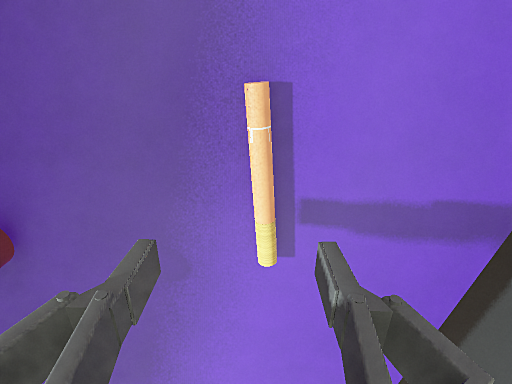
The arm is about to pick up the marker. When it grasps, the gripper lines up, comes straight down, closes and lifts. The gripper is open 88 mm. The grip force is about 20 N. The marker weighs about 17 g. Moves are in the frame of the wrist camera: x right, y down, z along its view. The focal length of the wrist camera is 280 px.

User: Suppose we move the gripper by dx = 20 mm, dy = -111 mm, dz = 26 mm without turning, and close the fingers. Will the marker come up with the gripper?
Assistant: Yes

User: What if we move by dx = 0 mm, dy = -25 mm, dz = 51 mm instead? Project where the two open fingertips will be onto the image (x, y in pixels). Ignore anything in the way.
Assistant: [182, 206] and [301, 207]
